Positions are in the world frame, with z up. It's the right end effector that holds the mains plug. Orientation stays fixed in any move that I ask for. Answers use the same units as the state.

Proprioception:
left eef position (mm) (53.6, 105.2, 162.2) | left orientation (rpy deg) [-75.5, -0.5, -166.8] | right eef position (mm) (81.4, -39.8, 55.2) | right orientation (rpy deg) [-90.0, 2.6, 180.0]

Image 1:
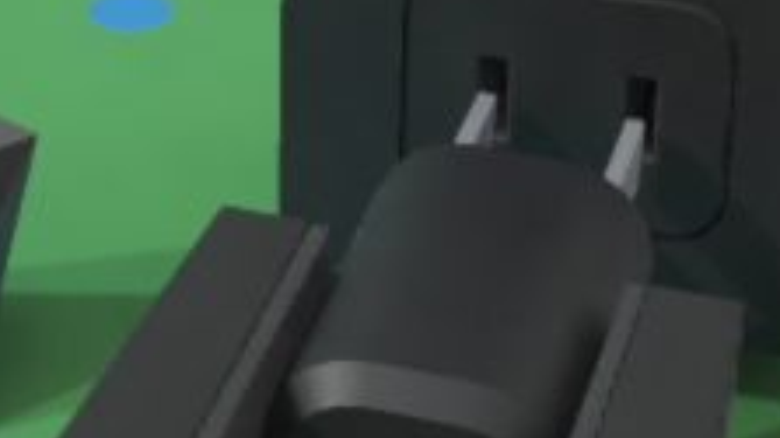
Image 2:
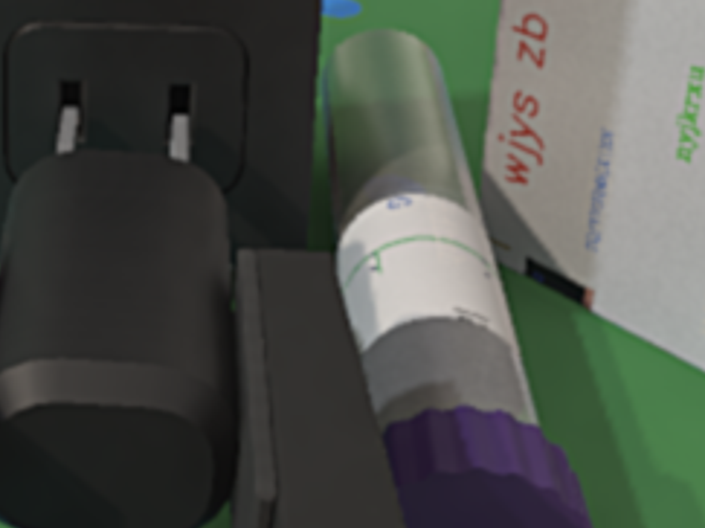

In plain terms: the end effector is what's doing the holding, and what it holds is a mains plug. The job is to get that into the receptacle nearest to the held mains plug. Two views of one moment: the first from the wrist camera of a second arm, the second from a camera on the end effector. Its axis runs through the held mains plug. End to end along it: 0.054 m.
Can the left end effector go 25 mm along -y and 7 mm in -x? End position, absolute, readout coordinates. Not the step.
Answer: (46.6, 80.2, 162.2)
